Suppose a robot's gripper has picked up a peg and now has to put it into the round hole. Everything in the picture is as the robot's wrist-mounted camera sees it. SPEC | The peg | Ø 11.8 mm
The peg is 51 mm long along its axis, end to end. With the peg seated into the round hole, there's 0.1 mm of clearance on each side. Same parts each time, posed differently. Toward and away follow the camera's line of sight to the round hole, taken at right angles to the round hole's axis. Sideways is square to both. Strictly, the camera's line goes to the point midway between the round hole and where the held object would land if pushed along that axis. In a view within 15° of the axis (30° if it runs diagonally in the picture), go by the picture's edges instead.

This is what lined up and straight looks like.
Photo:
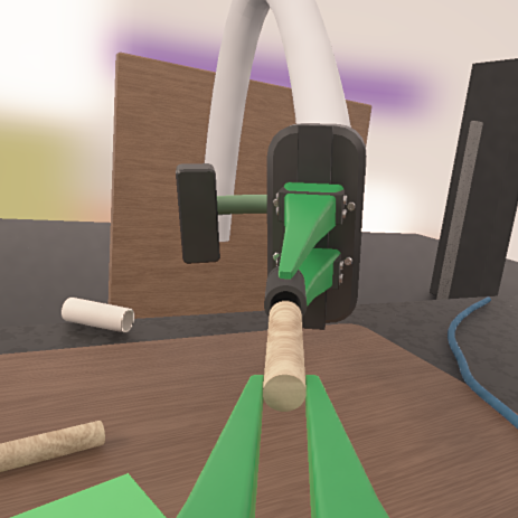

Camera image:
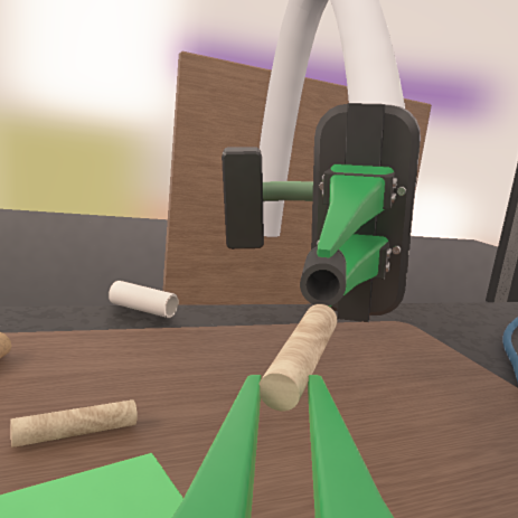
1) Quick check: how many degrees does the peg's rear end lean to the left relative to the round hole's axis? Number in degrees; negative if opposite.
10

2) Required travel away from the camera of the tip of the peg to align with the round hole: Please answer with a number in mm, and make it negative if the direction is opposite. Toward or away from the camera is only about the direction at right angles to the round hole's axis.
-12.8
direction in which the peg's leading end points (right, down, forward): [0.25, -0.31, 0.92]

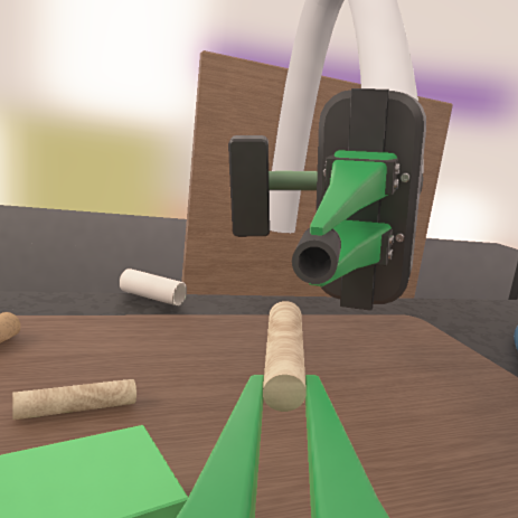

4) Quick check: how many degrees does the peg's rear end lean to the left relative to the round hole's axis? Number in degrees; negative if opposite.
-9

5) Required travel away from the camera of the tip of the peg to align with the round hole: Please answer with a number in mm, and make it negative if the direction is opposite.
-22.2
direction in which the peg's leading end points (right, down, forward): [-0.04, -0.34, 0.94]

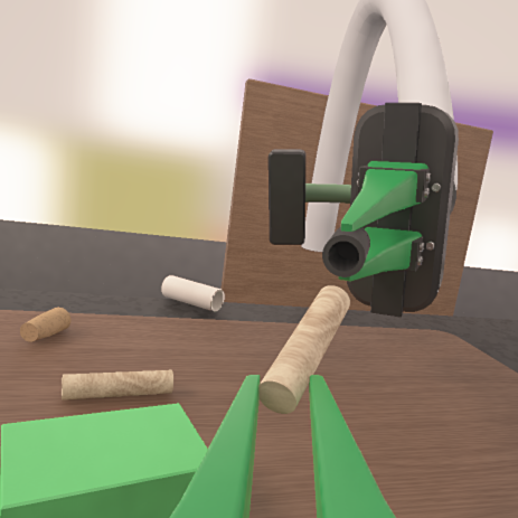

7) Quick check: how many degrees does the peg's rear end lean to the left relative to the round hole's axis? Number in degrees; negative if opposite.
3

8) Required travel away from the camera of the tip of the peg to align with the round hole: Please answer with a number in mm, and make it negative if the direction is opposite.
-11.0
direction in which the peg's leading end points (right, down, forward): [0.35, -0.49, 0.80]

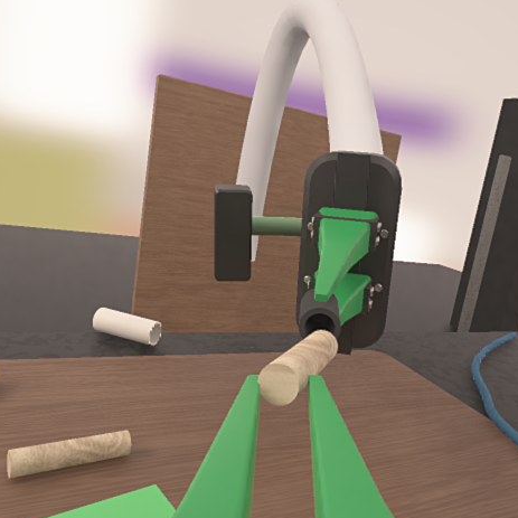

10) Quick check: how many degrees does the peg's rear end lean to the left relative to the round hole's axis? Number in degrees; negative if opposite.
14

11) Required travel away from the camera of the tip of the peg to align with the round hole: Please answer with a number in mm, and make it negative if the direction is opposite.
-2.3
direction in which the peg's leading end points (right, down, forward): [0.26, -0.07, 0.96]

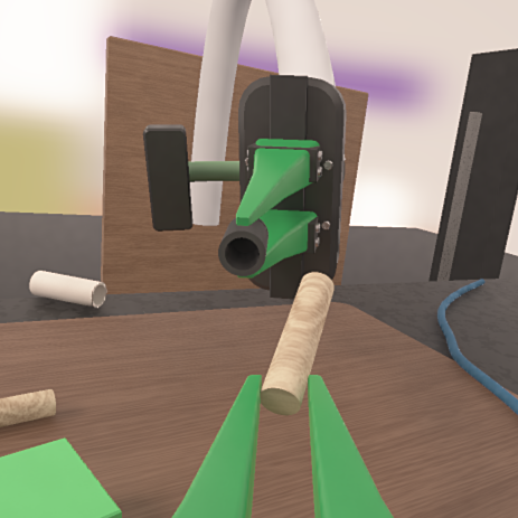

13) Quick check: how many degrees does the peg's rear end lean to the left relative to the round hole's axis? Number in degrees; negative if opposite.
14

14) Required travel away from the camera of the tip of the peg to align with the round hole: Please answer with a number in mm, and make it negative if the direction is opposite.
-9.1
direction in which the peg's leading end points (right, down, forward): [0.22, -0.61, 0.76]

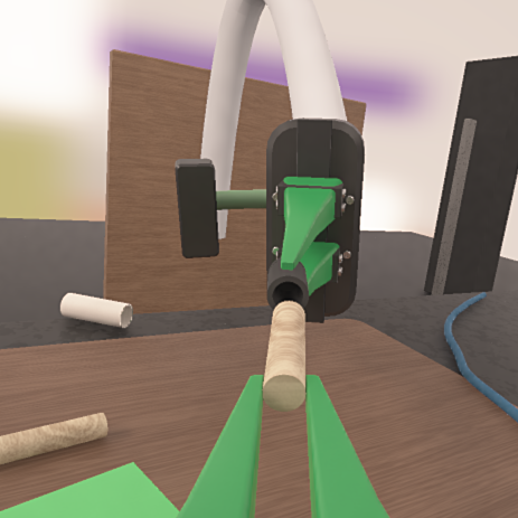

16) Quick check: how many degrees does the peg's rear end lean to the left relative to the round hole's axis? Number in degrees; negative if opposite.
2

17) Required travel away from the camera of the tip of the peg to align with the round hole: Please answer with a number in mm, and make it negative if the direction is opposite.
-2.4
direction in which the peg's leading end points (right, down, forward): [-0.01, -0.34, 0.94]

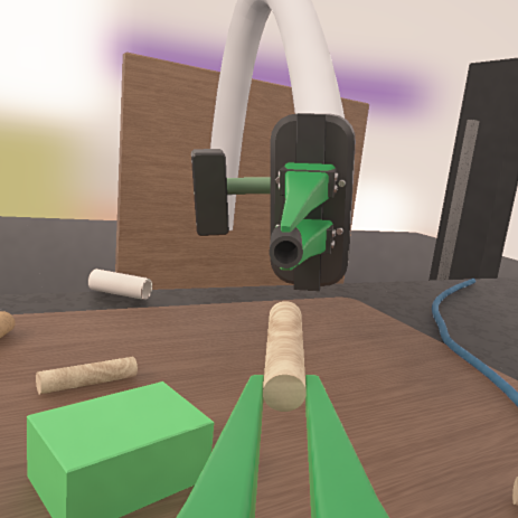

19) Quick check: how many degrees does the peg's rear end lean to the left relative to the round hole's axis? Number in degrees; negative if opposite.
0

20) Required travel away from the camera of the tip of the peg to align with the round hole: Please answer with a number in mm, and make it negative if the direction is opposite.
-4.6
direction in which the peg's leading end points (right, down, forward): [-0.04, -0.34, 0.94]
